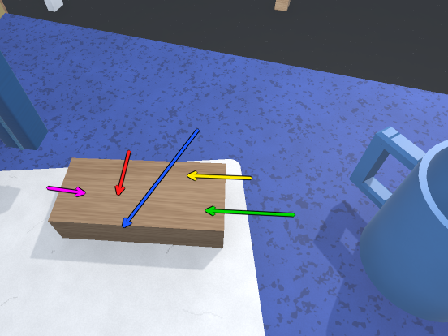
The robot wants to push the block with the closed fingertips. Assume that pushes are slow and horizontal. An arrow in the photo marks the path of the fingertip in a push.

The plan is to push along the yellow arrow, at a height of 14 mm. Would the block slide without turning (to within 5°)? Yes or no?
No
